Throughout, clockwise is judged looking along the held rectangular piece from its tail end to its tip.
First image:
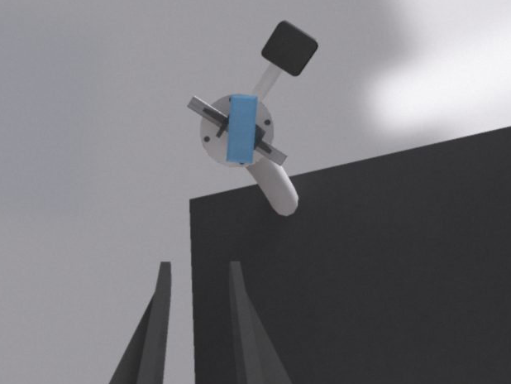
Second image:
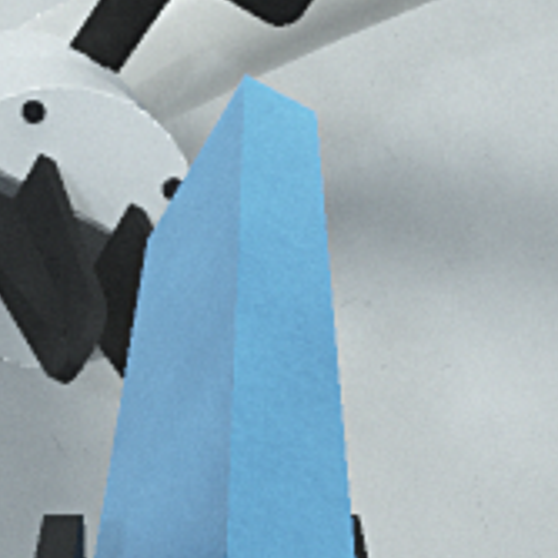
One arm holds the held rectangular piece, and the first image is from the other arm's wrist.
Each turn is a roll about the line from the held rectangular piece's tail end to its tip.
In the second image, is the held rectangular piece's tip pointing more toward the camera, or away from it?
away
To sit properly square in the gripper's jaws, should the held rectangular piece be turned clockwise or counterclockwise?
counterclockwise
